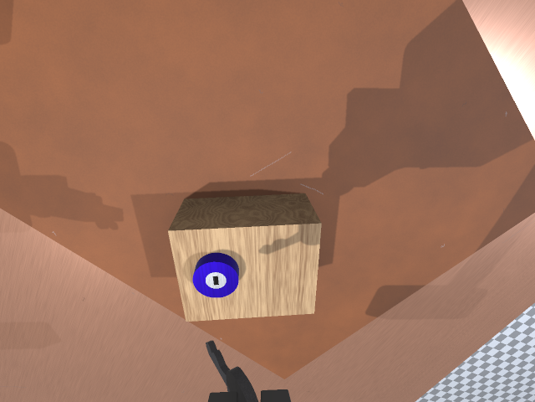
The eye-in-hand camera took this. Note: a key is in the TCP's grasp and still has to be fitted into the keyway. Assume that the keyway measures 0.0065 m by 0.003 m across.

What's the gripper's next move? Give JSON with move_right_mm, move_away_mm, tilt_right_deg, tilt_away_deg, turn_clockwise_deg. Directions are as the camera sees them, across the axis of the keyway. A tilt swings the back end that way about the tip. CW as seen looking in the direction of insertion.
{"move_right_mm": -0.8, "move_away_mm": 0.6, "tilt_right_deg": -26, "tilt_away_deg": 18, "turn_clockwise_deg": -2}
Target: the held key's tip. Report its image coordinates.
[208, 343]
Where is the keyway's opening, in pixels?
[215, 280]
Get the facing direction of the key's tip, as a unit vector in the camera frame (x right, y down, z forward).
[-0.52, -0.17, 0.84]
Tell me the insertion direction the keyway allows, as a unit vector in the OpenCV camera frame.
[-0.05, -0.42, 0.91]
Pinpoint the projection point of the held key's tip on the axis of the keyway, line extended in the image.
[206, 344]
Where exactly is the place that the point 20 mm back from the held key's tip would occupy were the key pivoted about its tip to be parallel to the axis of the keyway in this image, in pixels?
[202, 390]
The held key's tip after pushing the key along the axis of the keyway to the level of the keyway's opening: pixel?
[217, 279]
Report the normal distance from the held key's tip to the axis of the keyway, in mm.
1 mm
